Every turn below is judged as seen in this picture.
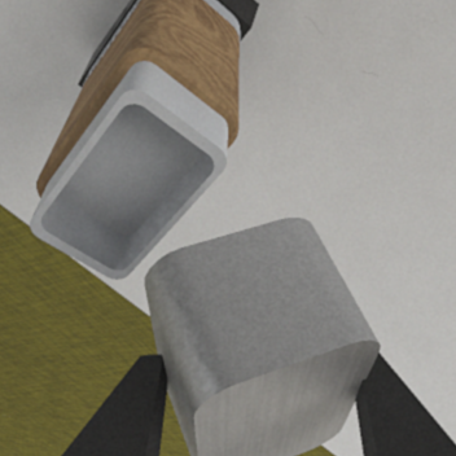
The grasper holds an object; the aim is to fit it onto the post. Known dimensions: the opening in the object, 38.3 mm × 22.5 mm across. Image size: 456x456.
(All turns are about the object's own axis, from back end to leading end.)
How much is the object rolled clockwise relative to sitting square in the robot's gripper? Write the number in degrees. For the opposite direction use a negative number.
4
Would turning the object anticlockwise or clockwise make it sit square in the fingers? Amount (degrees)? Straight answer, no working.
anticlockwise, 4°
